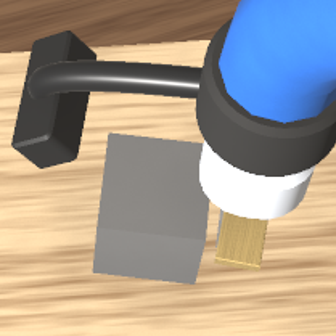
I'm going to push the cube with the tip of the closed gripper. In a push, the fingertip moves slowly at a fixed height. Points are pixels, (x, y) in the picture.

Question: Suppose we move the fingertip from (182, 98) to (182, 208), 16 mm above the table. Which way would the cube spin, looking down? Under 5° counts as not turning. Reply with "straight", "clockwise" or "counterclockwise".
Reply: clockwise
